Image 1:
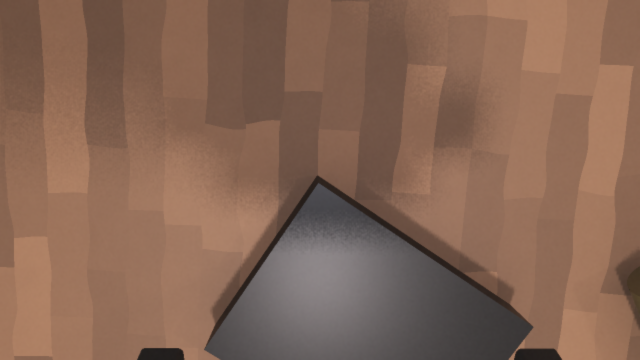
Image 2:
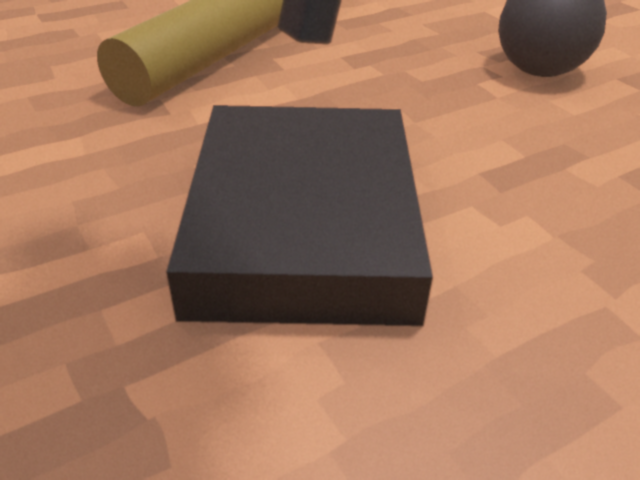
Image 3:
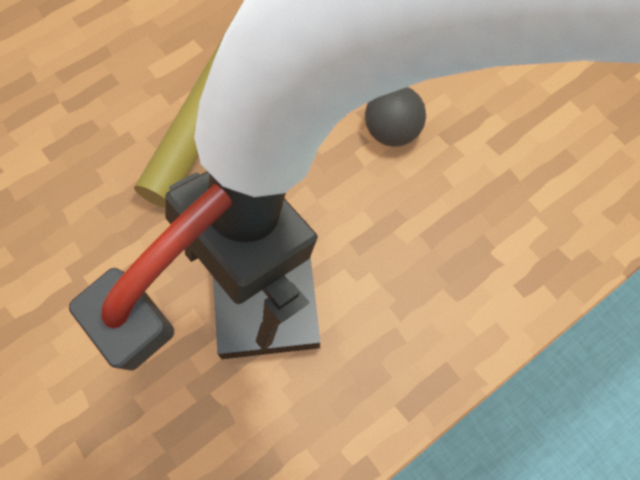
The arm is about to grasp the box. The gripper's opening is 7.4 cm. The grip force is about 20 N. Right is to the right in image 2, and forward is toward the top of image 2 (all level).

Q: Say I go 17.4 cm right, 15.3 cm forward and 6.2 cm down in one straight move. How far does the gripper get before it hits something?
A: About 21.8 cm
